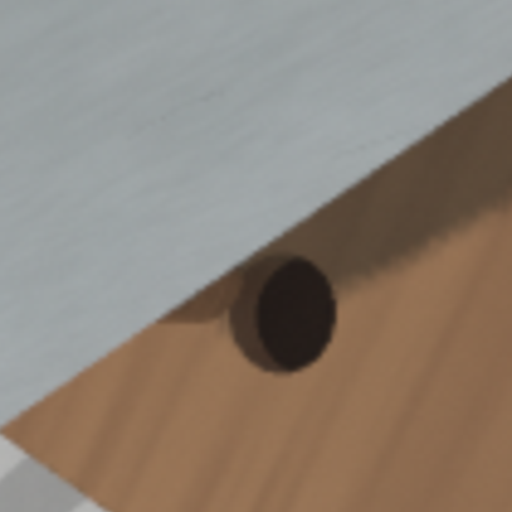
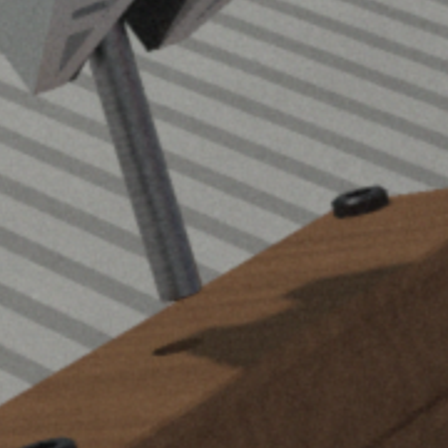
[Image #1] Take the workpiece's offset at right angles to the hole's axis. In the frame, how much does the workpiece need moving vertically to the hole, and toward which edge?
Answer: 1.4 mm, toward the bottom edge
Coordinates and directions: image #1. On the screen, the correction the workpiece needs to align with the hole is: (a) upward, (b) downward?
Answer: (b) downward
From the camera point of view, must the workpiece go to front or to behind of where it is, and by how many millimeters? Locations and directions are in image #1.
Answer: To front, 1.1 mm
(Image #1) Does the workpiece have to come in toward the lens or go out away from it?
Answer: in
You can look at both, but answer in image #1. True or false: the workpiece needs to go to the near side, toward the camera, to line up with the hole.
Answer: True
